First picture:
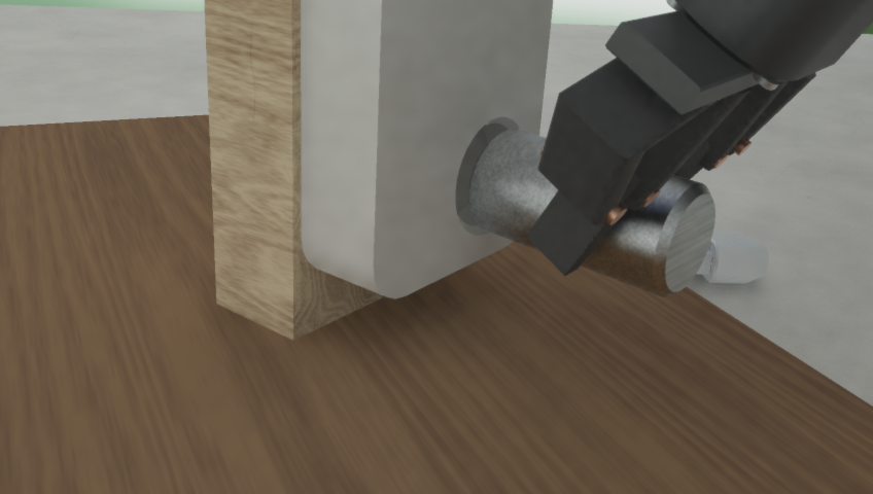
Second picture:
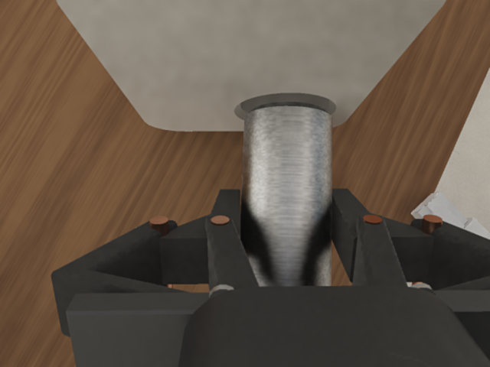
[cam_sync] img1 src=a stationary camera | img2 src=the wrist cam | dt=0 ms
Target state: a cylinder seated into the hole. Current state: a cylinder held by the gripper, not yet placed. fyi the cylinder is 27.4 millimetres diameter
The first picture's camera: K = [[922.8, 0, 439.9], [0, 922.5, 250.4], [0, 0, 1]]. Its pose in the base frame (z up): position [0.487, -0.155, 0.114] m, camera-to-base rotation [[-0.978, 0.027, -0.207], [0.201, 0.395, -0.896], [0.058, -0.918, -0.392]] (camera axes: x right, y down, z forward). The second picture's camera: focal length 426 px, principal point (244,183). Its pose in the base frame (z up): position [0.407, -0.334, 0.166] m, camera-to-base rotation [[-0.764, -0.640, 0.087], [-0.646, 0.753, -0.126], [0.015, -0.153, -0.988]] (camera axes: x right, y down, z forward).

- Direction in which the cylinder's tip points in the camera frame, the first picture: [-0.76, -0.31, 0.57]
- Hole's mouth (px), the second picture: (284,111)
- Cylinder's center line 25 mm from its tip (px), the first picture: (577,205)
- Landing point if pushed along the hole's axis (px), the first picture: (494,177)
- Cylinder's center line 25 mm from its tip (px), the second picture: (286,192)
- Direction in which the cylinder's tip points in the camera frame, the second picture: [0.04, -0.99, 0.14]

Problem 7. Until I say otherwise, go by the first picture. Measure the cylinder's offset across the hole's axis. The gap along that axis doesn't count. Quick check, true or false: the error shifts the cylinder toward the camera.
False

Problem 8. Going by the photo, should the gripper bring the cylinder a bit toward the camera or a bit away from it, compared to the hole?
A bit toward the camera, 1.3 mm.
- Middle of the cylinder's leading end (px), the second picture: (288,113)

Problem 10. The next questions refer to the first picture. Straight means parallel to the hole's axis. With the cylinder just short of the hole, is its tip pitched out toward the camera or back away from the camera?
Back away from the camera

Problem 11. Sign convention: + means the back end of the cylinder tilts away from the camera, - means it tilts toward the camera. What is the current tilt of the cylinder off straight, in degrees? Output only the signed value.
-2
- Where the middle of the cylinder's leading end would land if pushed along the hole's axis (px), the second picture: (288,111)
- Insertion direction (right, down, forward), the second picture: [-0.01, -0.99, 0.15]

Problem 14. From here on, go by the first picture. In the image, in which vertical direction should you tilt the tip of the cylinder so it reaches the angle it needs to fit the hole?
Down
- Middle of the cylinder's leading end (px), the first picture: (496,178)
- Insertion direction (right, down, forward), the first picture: [-0.79, -0.28, 0.55]
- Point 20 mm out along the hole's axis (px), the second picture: (286,174)
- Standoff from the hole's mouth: 0.7 mm
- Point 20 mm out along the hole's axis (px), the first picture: (557,196)
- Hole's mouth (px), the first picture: (492,176)

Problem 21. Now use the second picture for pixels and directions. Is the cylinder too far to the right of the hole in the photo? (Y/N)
Y

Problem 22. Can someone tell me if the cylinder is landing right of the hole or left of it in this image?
It's landing right of it.
